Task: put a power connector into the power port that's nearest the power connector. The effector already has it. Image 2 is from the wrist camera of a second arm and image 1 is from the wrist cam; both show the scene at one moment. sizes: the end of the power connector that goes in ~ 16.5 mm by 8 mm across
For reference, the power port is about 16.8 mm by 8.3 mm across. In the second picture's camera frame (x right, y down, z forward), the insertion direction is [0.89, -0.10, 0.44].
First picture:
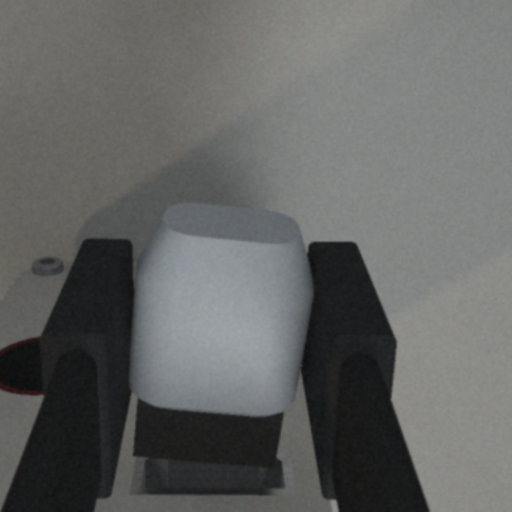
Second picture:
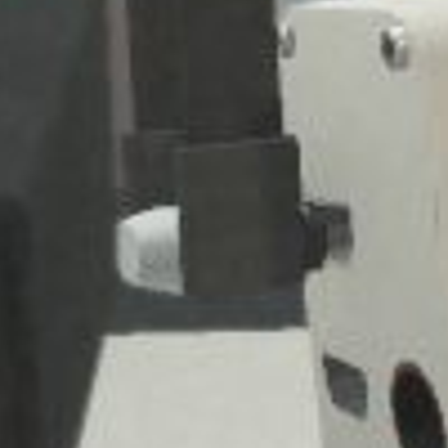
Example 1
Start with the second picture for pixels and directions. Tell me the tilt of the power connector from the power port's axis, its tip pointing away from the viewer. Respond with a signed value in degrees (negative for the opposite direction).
-4
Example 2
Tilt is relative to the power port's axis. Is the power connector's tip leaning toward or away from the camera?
It's leaning toward the camera.
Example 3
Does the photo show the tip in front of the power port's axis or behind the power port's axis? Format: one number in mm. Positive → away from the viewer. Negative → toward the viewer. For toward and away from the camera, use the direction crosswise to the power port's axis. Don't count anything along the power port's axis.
-1.0
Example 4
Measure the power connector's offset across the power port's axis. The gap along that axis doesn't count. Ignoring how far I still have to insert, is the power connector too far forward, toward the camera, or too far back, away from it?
It's too far forward.
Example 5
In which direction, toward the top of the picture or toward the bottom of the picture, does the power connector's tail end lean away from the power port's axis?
up
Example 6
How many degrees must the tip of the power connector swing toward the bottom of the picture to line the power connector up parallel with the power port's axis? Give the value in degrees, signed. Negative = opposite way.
-7
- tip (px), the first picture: [204, 440]
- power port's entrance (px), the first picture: [213, 466]
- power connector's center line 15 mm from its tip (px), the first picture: [218, 335]
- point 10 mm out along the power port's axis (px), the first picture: [214, 393]
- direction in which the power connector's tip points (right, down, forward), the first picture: [-0.11, 0.92, 0.38]
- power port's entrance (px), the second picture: [329, 232]
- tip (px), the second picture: [312, 239]
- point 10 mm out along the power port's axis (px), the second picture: [270, 244]
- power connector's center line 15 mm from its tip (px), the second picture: [218, 246]
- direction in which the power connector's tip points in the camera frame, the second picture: [0.94, 0.00, 0.35]
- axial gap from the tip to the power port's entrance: 3.4 mm
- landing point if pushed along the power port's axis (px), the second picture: [332, 235]
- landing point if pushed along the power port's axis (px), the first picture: [204, 464]
